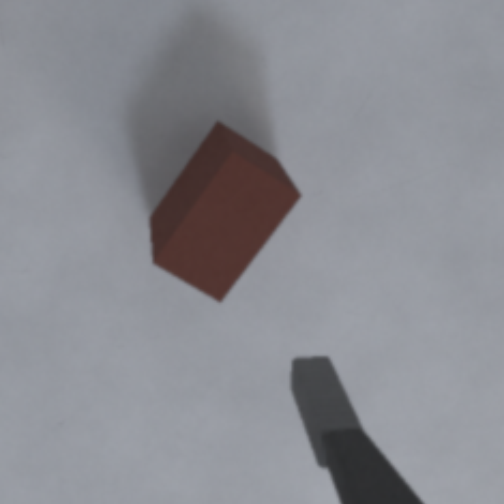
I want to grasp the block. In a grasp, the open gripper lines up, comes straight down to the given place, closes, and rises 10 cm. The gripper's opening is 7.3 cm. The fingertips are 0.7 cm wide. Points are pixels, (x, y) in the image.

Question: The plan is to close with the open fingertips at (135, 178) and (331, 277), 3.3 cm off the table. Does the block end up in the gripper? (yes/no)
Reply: yes
